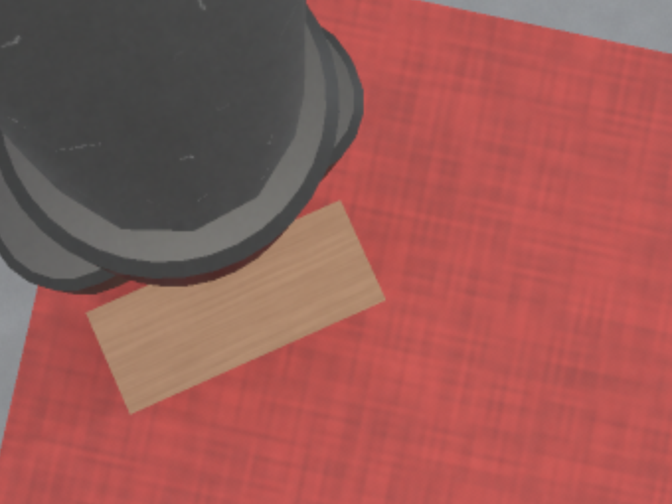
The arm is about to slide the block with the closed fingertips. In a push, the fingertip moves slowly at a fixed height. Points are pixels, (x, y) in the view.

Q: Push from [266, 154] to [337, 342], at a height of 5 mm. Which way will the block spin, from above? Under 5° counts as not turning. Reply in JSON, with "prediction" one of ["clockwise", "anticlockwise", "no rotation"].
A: {"prediction": "clockwise"}

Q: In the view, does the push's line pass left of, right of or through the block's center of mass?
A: Right of it

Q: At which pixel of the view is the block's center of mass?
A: [234, 307]

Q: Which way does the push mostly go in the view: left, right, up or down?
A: down
